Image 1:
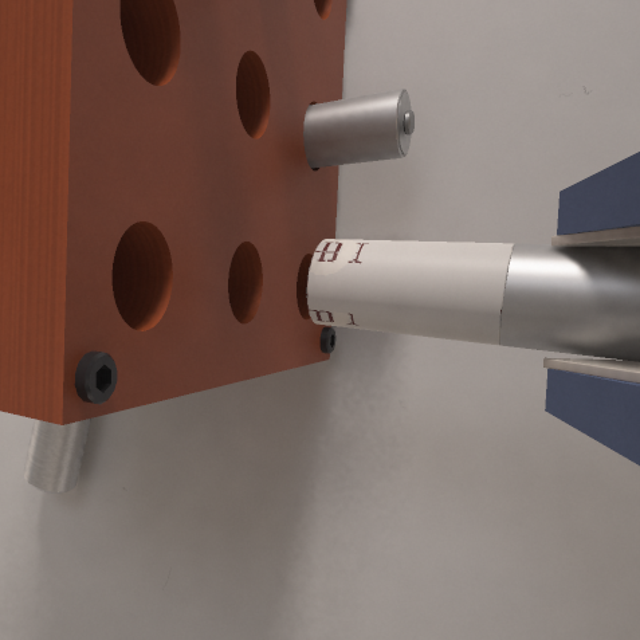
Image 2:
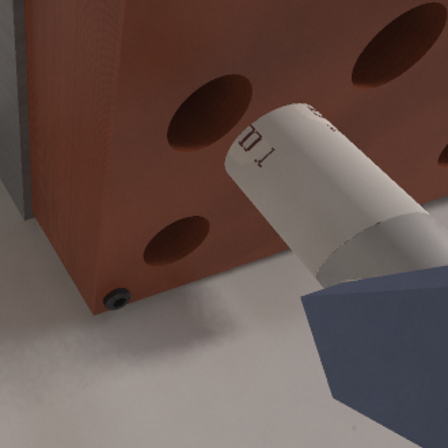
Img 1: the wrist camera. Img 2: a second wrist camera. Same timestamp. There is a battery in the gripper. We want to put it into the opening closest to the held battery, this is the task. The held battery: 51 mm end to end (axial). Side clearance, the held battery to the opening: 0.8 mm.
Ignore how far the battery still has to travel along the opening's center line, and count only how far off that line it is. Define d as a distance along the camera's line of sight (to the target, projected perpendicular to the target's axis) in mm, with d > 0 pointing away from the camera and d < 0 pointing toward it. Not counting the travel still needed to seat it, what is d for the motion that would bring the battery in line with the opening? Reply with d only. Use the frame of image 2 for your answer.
3
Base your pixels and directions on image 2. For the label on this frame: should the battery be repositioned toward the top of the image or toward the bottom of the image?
Bottom
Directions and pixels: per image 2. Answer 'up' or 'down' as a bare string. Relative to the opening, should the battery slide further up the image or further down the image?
down
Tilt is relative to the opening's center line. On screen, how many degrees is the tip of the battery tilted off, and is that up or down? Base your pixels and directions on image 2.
3°, up
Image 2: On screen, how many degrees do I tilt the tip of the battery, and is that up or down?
3°, down
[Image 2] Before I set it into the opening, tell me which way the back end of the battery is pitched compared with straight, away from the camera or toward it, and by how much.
Toward the camera by 3°
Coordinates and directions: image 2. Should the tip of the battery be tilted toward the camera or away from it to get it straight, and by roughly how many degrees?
Toward the camera, 3°
